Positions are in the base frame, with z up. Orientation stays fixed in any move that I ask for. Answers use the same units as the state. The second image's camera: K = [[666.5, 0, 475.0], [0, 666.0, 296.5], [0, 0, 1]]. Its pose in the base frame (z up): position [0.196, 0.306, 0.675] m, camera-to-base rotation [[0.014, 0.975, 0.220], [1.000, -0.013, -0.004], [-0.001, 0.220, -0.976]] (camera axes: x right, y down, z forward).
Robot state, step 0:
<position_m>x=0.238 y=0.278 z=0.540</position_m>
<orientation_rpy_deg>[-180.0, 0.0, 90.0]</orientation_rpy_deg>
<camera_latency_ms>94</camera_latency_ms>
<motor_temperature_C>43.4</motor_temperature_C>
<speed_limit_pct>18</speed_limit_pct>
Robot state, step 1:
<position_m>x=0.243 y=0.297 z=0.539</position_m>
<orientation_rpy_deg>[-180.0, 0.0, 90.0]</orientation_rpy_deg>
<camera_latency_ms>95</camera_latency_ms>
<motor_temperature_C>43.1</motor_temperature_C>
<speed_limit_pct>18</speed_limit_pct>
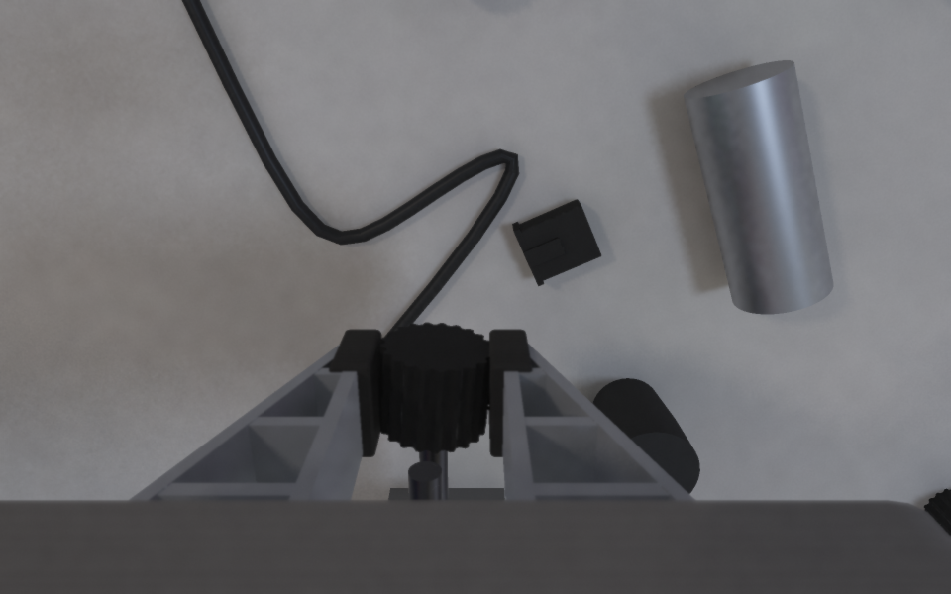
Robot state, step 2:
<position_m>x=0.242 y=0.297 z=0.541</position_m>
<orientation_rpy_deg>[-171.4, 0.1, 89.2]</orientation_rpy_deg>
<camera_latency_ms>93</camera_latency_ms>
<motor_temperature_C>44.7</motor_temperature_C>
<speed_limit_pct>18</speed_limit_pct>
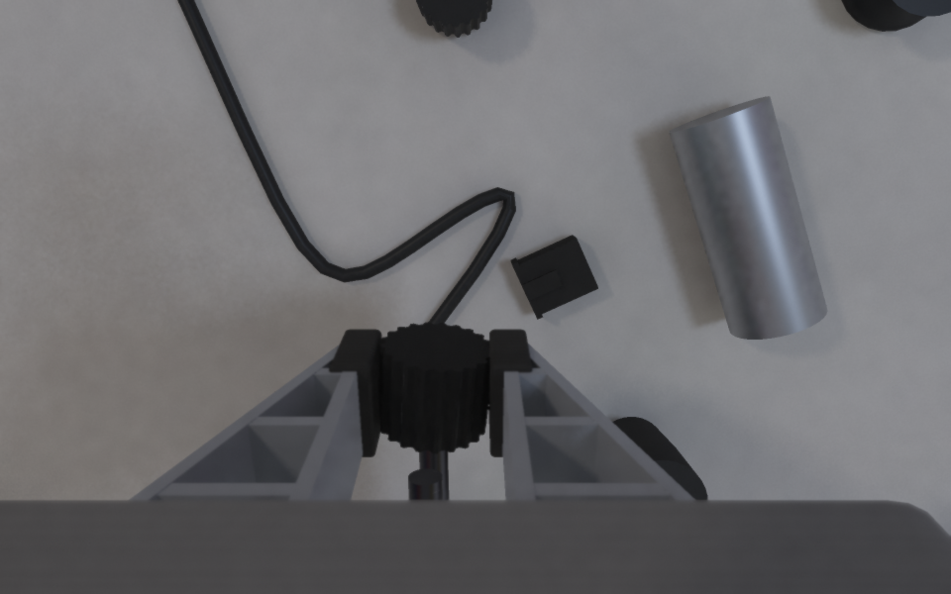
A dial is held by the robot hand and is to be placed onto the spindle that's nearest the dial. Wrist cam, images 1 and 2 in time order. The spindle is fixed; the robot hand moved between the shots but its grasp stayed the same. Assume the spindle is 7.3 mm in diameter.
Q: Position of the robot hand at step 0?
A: x=0.238 y=0.278 z=0.540
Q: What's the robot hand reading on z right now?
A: 0.541
